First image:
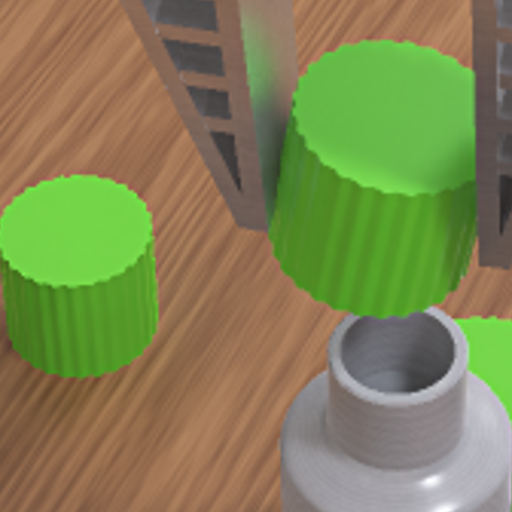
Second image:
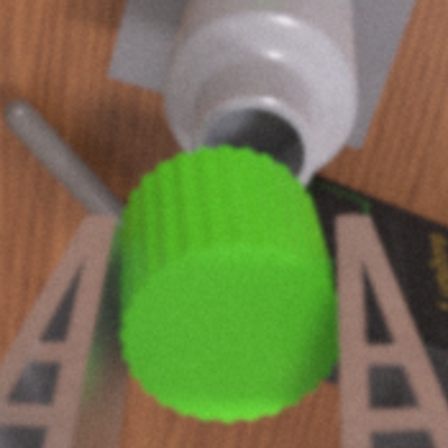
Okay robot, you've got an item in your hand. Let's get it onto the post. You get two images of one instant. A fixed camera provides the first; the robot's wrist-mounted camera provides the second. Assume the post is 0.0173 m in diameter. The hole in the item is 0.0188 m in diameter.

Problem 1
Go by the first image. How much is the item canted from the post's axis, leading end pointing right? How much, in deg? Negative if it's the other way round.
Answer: -9

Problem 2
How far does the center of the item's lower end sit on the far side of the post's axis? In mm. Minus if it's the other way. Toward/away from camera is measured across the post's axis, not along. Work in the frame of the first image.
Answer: 0.2

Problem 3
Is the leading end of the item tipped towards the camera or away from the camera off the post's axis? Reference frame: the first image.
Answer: Away

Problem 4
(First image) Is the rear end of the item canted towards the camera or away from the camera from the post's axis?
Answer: Towards
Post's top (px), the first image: (397, 350)
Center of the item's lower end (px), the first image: (369, 238)
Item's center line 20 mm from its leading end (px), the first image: (397, 121)
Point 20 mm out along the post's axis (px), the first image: (398, 235)
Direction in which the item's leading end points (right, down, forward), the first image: [-0.17, 0.71, 0.69]
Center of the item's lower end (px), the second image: (218, 233)
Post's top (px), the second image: (253, 154)
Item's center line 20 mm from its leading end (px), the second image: (233, 332)
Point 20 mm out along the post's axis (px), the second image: (245, 233)
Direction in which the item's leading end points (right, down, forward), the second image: [-0.19, -0.34, 0.92]
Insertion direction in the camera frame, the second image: [-0.03, -0.34, 0.94]
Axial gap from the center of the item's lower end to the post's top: 19.2 mm
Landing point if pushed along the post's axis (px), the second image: (229, 158)
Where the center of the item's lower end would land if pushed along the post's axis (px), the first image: (370, 348)

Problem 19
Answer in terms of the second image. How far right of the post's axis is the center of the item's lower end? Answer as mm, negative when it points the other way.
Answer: -3.2

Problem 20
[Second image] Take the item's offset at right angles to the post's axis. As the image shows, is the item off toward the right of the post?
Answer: No

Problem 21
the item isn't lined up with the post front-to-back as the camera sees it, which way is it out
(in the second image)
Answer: back, away from the camera

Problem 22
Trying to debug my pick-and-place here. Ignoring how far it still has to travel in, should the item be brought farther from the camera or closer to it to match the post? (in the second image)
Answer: Closer
